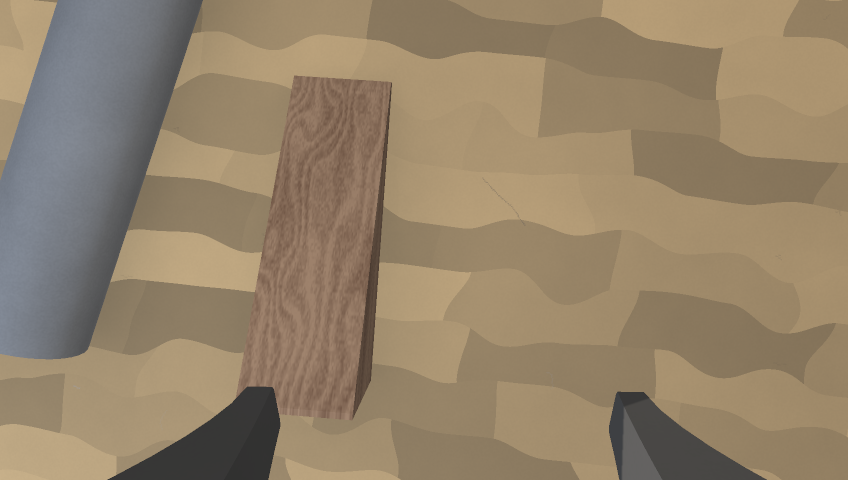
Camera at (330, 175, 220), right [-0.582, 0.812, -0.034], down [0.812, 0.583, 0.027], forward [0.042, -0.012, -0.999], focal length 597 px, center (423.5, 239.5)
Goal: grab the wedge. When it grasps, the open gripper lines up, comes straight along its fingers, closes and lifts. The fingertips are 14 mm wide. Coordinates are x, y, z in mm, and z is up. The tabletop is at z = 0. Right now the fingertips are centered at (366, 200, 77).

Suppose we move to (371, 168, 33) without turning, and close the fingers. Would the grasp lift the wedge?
Yes

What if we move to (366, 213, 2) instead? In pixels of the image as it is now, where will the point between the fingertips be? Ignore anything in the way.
(471, 364)

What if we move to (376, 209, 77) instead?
(450, 462)
